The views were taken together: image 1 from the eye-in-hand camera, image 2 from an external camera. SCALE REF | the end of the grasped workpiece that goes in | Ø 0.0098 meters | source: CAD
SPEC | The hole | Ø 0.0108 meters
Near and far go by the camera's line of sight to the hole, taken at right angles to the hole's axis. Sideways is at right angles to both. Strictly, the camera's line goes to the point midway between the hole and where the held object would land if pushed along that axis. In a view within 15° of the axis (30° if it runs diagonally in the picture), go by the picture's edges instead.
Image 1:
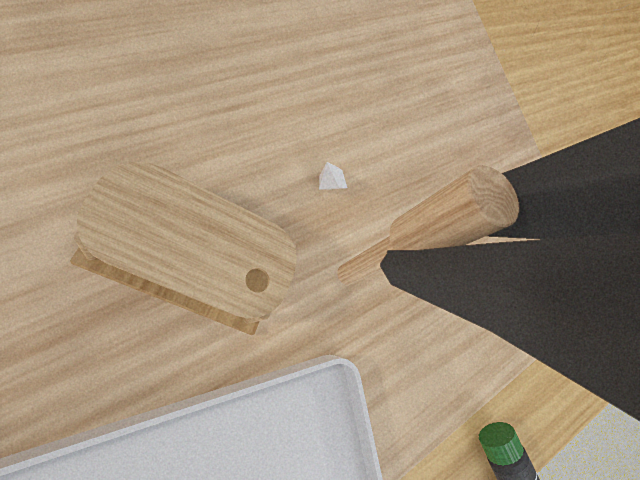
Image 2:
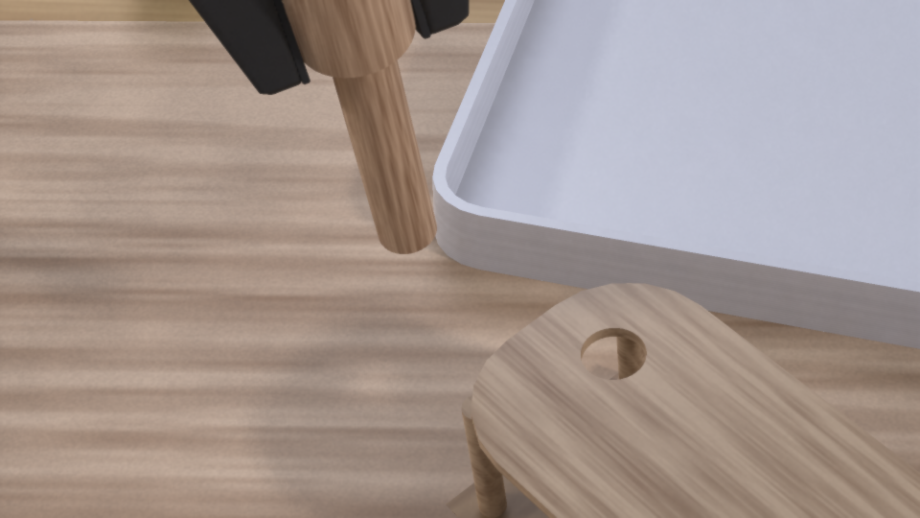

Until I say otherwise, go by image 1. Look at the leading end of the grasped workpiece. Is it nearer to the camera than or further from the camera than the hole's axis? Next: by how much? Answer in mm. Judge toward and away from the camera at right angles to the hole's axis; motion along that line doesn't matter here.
Further, 33.1 mm
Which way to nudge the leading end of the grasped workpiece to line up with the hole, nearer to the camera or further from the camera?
Nearer
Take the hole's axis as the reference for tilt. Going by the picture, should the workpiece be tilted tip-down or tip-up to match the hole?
tip-up
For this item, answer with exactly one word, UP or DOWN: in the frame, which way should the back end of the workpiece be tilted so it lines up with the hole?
DOWN
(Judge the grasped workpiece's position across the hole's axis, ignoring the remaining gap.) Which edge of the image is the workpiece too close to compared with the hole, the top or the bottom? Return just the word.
bottom
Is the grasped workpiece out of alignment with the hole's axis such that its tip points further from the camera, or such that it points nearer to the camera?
Nearer
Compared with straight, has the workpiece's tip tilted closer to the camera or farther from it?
Closer to the camera.
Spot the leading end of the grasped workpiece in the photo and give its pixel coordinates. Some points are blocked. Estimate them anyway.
(346, 274)
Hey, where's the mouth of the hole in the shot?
(257, 280)
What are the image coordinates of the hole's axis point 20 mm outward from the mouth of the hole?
(271, 271)
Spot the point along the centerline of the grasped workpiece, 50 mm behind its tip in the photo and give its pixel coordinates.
(418, 235)
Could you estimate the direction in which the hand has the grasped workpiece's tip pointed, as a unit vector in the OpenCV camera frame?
[-0.40, 0.33, 0.85]
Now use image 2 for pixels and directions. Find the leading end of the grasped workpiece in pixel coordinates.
(407, 232)
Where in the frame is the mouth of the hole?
(613, 353)
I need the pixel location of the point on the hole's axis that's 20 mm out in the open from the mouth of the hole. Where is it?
(608, 273)
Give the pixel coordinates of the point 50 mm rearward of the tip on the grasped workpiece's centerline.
(350, 13)
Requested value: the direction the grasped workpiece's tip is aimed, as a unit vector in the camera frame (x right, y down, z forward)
[0.14, 0.60, 0.79]
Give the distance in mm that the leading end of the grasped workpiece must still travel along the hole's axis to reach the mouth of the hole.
15.2 mm
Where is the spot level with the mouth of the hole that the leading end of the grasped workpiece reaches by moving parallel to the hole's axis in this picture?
(419, 291)
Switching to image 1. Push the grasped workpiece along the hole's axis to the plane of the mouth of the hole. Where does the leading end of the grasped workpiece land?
(331, 280)
